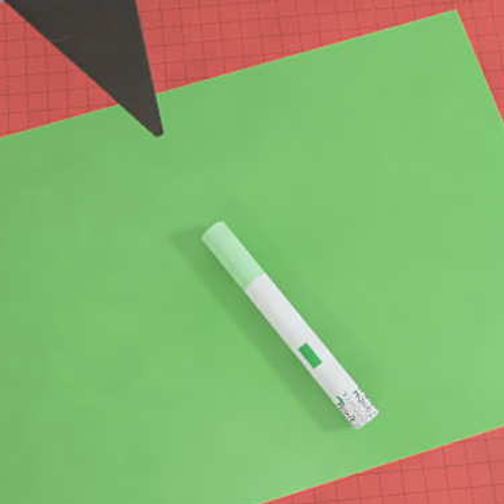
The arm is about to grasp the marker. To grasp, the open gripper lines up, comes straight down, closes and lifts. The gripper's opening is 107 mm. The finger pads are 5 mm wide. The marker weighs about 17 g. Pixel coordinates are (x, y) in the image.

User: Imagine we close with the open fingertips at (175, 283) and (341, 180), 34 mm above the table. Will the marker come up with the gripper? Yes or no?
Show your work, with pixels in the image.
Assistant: Way in: clear.
Between the pads: nothing. They close 17 mm short of it.
Answer: No
